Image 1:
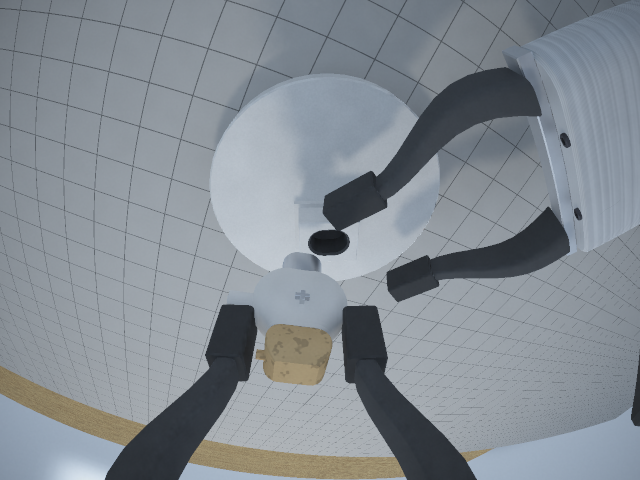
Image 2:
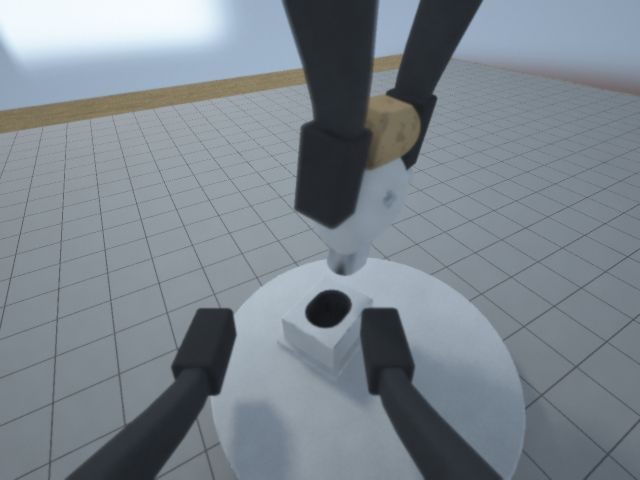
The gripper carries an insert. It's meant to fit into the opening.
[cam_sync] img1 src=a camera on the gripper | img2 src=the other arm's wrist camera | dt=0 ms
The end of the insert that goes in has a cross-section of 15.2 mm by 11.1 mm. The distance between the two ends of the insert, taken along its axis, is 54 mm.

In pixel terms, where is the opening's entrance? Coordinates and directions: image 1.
[328, 243]

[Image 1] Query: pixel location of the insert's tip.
[302, 264]

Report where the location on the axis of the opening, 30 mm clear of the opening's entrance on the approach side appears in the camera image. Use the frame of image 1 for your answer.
[335, 294]

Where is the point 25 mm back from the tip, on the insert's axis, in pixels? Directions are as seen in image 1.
[299, 305]

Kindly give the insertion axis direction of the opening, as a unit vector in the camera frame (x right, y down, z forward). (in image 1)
[-0.05, -0.60, 0.80]

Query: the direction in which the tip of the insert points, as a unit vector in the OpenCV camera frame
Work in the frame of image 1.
[-0.01, -0.49, 0.87]

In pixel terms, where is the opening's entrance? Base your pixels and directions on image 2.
[328, 307]

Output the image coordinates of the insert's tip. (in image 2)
[346, 262]

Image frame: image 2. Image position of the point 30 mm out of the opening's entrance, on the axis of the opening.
[328, 239]

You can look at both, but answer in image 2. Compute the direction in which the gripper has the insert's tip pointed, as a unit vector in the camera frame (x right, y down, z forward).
[-0.12, 0.75, 0.65]

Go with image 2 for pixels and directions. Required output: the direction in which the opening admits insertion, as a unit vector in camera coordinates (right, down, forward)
[0.02, 0.78, 0.62]

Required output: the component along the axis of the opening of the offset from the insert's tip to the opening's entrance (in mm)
12.5

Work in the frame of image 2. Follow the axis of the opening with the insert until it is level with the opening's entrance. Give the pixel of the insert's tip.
[345, 287]

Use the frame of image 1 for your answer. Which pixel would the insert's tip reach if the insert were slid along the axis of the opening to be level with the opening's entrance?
[301, 244]

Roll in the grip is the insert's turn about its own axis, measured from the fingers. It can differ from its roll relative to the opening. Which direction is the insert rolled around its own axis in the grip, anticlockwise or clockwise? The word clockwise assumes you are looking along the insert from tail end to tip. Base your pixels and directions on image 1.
Clockwise

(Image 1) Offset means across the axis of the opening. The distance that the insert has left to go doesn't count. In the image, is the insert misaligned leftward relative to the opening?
Yes

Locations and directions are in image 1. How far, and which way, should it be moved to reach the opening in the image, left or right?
11.5 mm right

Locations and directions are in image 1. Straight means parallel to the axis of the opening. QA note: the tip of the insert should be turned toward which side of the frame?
Left

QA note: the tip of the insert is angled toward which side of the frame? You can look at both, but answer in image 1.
Right

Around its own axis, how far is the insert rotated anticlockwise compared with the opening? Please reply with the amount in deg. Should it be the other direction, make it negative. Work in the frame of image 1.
-9

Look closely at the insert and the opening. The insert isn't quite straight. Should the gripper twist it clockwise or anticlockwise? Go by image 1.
anticlockwise

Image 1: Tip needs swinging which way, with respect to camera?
Toward the camera.

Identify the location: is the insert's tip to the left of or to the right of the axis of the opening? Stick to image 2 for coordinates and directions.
Right

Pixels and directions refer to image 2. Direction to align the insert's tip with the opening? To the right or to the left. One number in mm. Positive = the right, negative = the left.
-5.8

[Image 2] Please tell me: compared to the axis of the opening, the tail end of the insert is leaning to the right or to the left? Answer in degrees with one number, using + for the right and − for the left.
8
